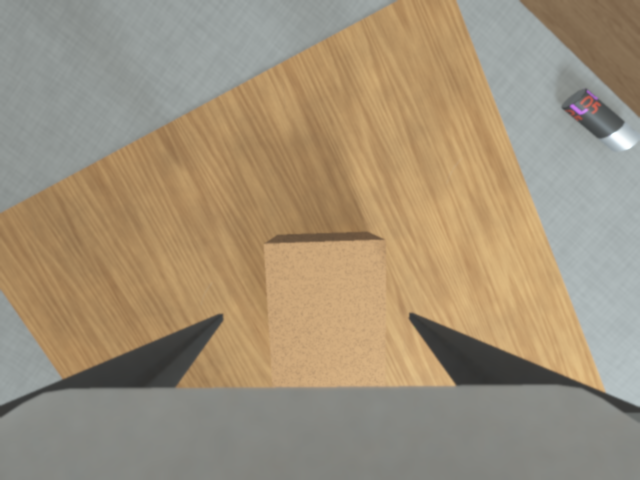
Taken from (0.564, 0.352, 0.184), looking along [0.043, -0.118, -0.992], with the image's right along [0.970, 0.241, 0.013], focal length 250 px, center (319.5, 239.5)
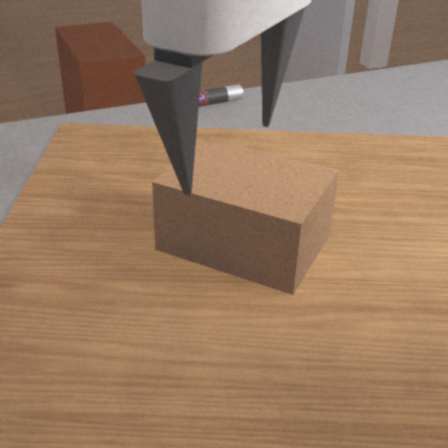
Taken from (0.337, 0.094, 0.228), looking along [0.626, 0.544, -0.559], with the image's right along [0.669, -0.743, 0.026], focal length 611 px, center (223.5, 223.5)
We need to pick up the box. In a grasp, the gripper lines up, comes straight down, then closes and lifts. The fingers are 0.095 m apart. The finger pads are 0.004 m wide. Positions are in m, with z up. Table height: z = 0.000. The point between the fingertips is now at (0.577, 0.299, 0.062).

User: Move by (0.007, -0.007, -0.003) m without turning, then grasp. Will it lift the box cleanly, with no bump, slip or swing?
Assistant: No.

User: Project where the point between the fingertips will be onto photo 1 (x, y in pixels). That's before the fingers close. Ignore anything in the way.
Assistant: (325, 328)

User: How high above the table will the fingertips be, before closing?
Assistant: 0.059 m

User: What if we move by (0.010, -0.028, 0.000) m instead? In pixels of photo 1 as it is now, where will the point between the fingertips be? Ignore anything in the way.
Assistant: (321, 370)

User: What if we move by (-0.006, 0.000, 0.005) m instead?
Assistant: (304, 317)
